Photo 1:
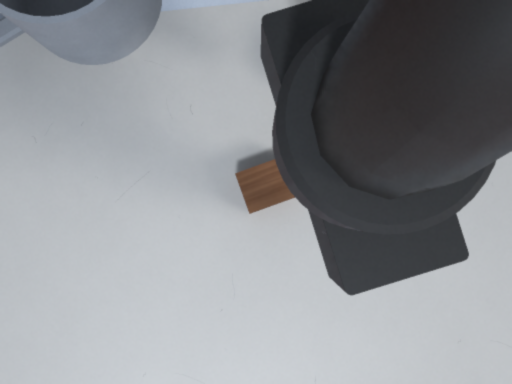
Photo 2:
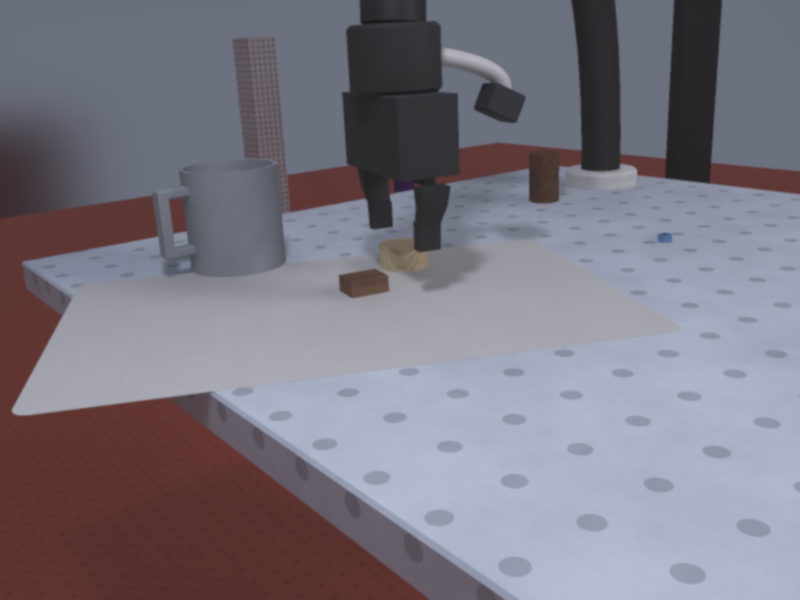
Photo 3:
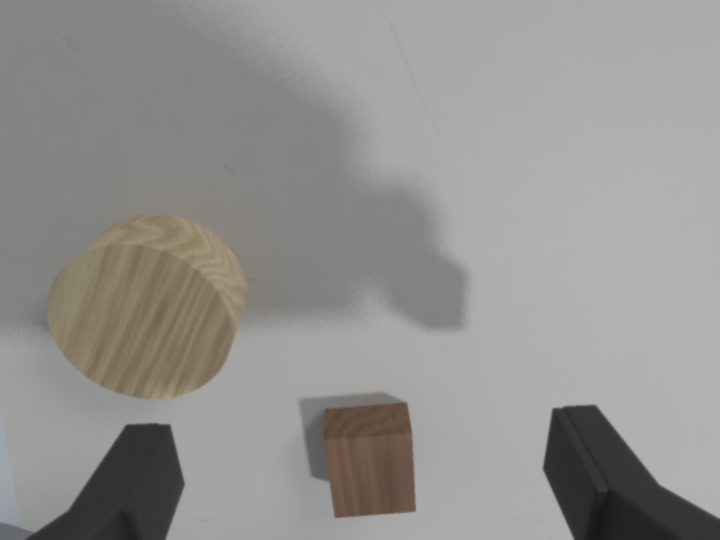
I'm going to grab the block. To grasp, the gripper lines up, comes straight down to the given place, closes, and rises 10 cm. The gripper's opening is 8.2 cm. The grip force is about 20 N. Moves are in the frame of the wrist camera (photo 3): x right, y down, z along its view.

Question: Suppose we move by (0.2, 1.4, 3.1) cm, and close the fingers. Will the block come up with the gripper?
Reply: No

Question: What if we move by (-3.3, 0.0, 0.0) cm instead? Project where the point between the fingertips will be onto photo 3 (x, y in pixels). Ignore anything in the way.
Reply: (212, 446)

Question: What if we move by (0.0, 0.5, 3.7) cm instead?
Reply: (362, 422)
